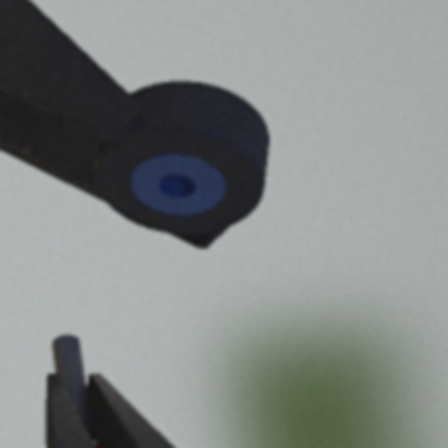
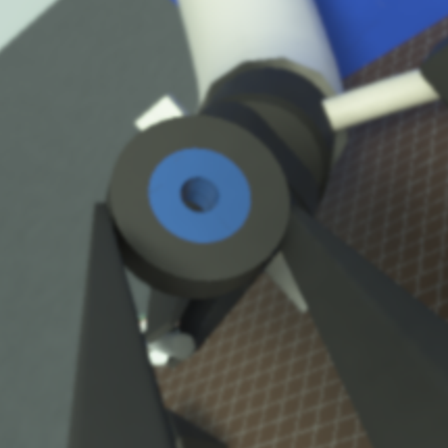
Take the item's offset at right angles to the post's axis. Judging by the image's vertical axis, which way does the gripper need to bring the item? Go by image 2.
Down

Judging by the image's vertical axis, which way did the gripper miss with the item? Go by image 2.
Up

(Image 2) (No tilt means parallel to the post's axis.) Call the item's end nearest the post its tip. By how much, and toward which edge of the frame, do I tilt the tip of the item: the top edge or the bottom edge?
17° toward the top edge

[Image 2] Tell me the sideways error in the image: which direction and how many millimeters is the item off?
Left, 5 mm

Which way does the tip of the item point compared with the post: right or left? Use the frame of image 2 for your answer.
Right

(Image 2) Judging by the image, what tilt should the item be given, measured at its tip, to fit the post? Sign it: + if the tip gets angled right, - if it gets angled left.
-3°

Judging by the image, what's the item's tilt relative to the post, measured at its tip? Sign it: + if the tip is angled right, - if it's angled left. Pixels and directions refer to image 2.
3°
